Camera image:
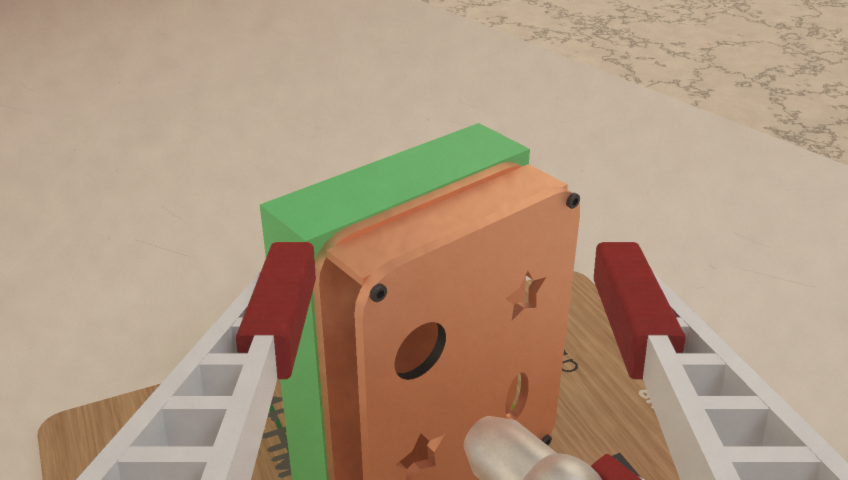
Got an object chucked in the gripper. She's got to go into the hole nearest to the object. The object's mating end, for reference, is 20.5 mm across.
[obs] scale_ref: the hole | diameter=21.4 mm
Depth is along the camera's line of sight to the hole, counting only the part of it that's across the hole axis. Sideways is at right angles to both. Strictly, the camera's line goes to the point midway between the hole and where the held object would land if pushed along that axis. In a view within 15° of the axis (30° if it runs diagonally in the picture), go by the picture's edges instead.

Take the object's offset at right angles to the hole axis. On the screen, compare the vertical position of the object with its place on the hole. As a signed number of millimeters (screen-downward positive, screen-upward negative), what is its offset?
+8.2 mm

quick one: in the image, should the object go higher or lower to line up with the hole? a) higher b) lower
a

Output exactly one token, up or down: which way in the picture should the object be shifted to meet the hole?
up

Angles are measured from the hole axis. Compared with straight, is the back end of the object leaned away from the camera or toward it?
Away from the camera

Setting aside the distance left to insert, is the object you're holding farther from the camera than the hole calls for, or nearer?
Farther

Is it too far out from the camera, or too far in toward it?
Too far out from the camera, 9.8 mm.
